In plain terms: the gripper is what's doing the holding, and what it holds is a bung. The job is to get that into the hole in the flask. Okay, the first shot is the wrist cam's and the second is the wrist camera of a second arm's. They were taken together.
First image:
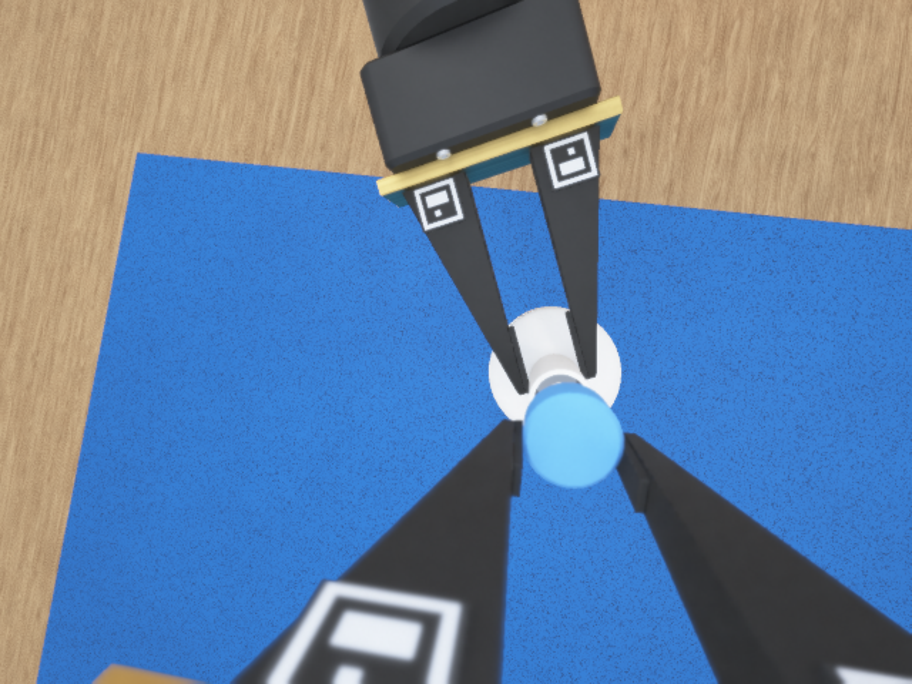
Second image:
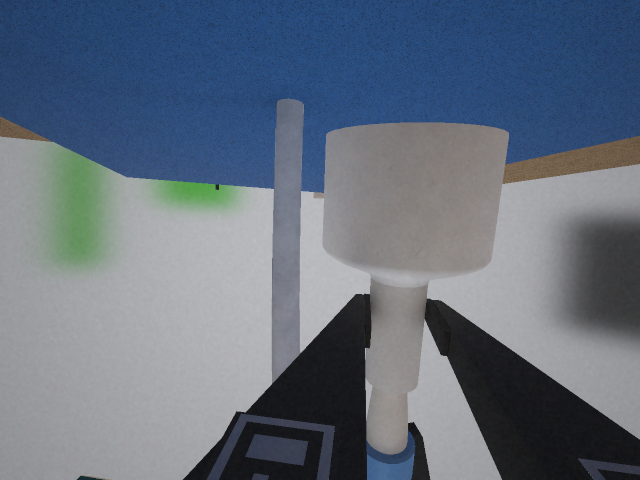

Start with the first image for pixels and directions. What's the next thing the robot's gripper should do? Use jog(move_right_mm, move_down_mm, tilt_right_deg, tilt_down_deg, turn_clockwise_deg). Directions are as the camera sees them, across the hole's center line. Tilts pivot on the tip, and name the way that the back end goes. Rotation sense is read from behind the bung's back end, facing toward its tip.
jog(0.0, 0.0, 0, 0, 0)
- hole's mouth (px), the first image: (560, 400)
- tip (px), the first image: (561, 401)
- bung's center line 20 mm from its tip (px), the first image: (566, 419)
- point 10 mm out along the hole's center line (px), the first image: (562, 408)
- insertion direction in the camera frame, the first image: [0.17, -0.10, 0.98]
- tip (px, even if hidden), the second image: (390, 380)
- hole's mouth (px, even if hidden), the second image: (390, 376)
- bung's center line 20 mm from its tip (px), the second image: (386, 425)
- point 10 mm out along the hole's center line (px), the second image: (388, 399)
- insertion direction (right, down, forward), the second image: [0.03, -0.98, -0.19]
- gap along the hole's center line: 2.1 mm
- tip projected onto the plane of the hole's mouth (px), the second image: (391, 376)
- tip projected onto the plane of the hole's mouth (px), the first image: (560, 400)
